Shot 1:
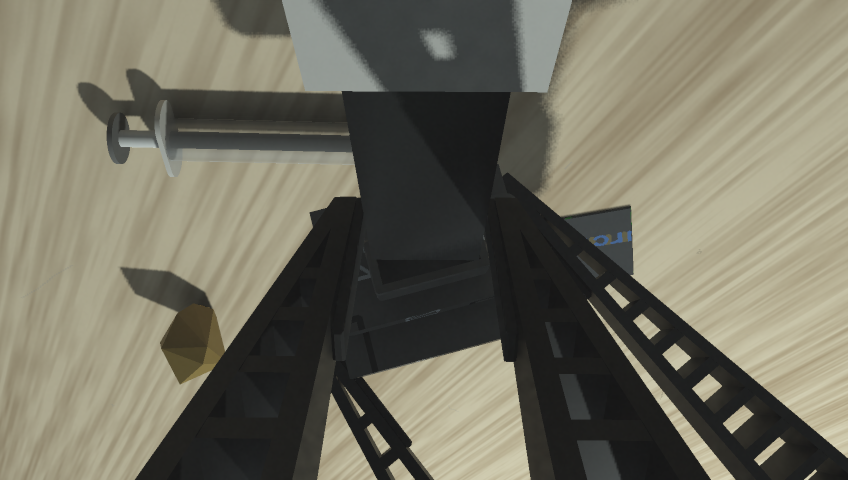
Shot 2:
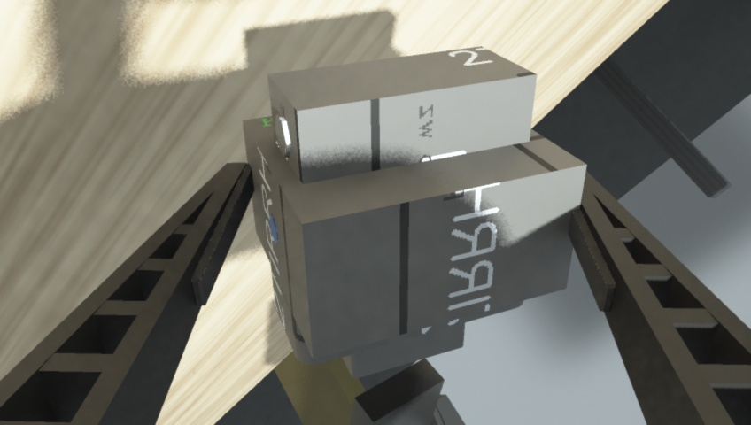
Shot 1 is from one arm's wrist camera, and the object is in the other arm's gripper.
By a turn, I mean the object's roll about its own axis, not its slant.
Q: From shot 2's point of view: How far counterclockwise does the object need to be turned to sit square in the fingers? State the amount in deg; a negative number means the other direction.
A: -23.8

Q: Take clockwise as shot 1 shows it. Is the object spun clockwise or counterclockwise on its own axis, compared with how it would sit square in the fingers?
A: Clockwise

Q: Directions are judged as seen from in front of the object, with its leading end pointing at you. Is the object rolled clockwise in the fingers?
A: Yes

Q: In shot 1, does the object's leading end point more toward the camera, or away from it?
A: Toward

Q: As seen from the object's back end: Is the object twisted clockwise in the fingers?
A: No
